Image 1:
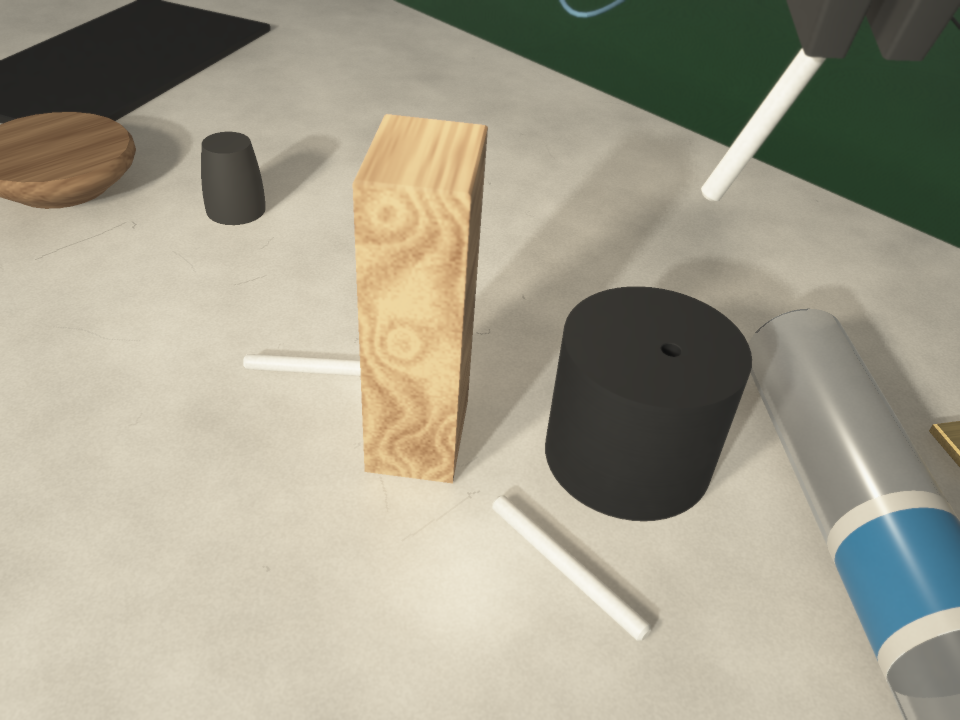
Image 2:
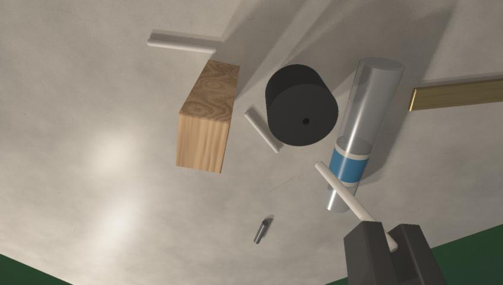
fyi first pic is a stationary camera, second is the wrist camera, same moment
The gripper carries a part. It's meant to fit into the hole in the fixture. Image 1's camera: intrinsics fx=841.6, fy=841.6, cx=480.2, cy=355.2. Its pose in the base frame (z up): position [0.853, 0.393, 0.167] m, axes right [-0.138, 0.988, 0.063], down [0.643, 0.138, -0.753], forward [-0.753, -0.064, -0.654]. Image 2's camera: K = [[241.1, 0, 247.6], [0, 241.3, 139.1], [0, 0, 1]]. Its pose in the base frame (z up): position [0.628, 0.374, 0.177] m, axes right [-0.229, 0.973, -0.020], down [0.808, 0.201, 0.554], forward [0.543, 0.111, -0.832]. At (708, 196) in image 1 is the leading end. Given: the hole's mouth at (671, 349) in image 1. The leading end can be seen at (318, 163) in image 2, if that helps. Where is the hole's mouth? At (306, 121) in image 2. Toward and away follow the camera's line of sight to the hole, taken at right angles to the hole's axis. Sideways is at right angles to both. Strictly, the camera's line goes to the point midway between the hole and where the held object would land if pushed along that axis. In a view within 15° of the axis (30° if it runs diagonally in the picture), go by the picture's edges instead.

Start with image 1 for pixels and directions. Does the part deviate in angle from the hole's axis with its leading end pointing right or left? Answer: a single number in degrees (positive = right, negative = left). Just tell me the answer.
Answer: -20.1
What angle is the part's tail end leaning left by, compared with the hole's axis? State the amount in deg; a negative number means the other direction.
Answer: -20.1
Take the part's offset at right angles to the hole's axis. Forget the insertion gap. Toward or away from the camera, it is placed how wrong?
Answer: Too much toward the camera
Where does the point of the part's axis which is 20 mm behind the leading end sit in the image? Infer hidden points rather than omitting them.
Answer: (769, 113)
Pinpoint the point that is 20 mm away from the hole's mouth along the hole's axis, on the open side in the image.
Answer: (690, 281)
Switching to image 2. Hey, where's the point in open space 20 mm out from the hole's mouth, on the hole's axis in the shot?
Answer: (312, 138)
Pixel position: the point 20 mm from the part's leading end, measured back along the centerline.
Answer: (343, 192)
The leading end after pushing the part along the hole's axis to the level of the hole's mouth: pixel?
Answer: (303, 122)
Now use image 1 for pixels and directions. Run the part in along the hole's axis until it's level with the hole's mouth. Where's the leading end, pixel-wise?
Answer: (666, 351)
